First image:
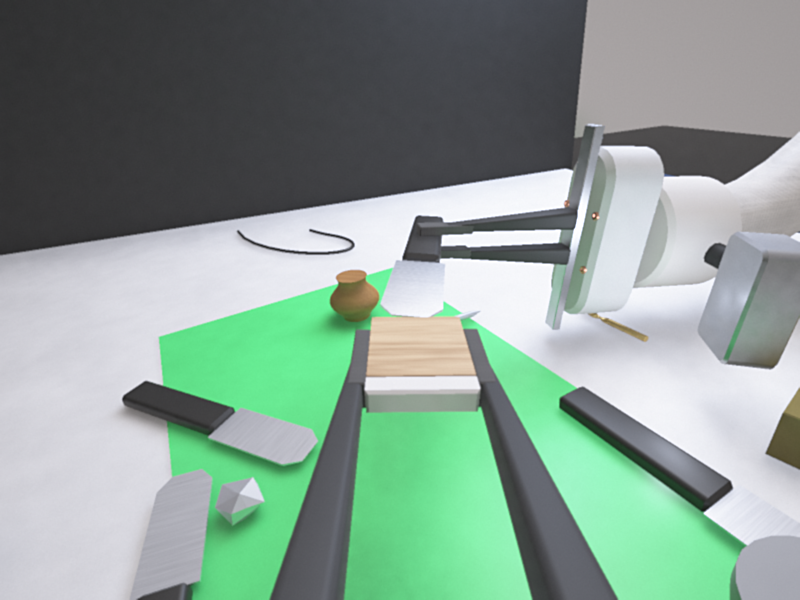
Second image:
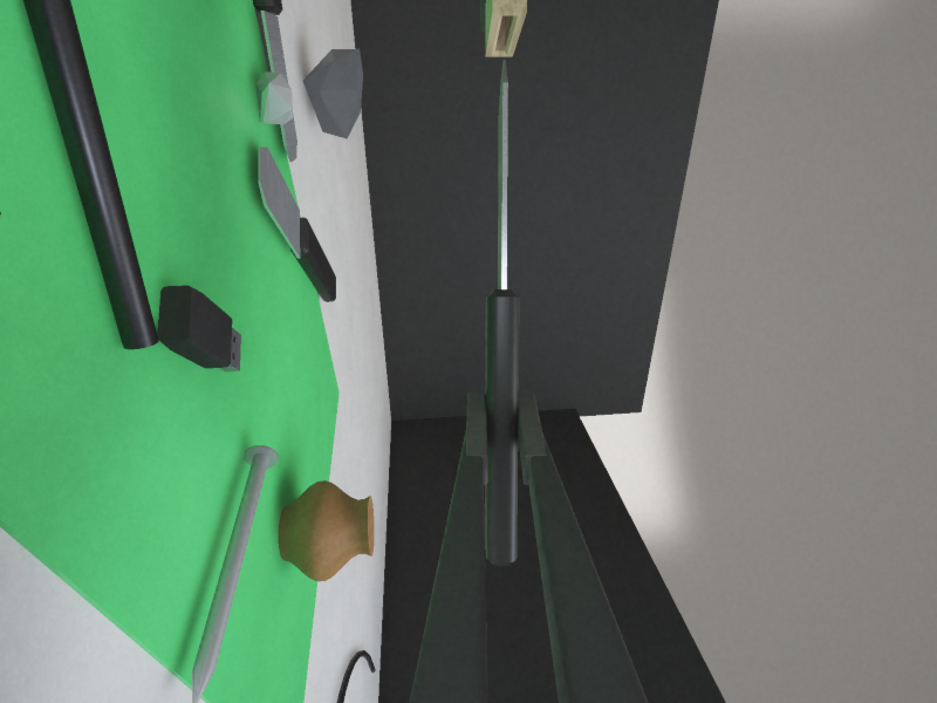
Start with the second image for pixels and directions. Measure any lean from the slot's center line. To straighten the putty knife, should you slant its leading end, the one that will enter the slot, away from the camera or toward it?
toward
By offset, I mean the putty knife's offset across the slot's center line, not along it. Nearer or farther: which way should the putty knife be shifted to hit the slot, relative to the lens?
Nearer
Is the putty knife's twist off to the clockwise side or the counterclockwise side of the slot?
counterclockwise
